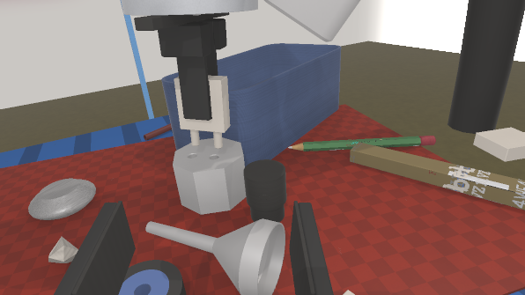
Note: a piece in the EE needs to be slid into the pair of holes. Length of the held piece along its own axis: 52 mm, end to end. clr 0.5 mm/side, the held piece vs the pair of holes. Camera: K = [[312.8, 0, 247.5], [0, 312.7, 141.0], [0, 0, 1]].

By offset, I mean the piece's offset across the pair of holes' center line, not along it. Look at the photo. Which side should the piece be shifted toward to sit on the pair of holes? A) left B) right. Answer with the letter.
A
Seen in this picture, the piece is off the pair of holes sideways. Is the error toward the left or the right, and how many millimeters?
Toward the right, 4.4 mm
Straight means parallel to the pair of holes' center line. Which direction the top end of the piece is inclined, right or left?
It is inclined to the right.
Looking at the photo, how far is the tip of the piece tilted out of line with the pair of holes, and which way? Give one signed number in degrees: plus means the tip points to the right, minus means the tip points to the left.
-3.5°
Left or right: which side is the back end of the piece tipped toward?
Right
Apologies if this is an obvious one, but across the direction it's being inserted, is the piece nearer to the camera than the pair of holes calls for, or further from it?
nearer
